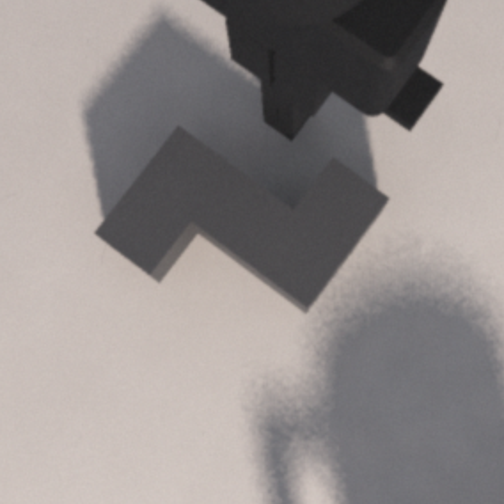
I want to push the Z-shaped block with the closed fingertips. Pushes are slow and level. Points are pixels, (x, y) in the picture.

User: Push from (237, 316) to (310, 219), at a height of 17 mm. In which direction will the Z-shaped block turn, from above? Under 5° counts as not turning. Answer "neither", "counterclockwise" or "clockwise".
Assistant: counterclockwise
